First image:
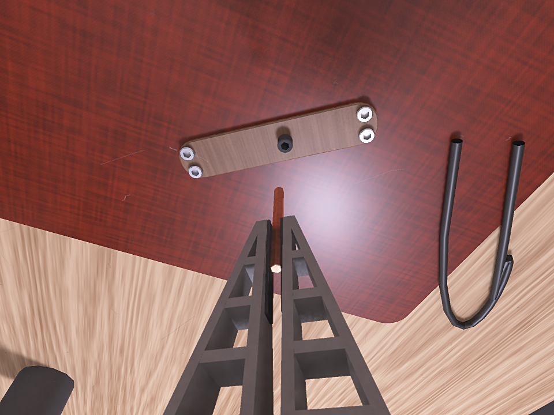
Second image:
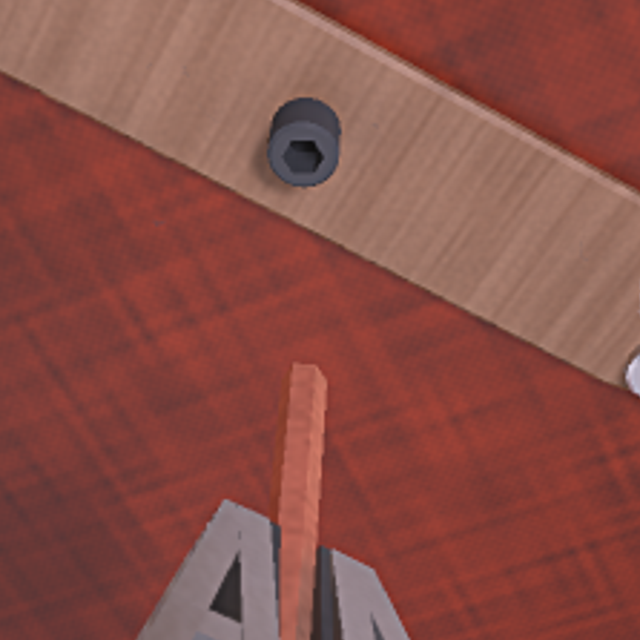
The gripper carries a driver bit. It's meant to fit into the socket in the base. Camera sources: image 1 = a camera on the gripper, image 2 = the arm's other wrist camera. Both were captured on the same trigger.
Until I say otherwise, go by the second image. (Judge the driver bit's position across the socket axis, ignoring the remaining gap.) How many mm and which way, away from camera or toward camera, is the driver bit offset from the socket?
1 mm away from the camera.
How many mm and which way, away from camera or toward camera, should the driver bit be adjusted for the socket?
1 mm toward the camera.
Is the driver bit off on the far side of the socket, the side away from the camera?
Yes
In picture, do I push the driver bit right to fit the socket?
No
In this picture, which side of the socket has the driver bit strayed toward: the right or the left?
It has strayed toward the right.
